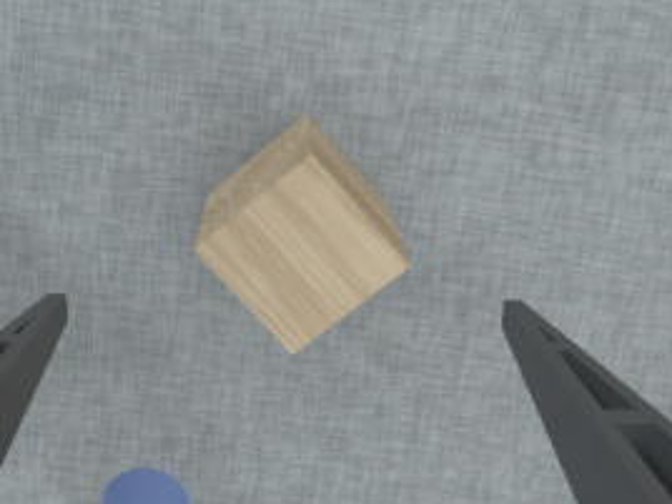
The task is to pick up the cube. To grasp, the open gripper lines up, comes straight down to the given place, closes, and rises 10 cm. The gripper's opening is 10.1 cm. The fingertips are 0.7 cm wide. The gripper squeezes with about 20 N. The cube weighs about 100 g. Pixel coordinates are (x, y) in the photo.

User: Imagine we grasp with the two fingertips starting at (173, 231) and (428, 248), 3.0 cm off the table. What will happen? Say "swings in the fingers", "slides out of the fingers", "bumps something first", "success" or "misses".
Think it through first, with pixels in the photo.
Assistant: Way in: clear.
The fingers overlap it by 2.5 cm from their tips.
Width at the pads: 7.7 cm
Once gripped, the pads press on it head-on.
Weight: about 100 g
Center of mass: (300, 226), 0.5 cm horizontally from the middle of where it's gripped
The pads can hold that.
Answer: success
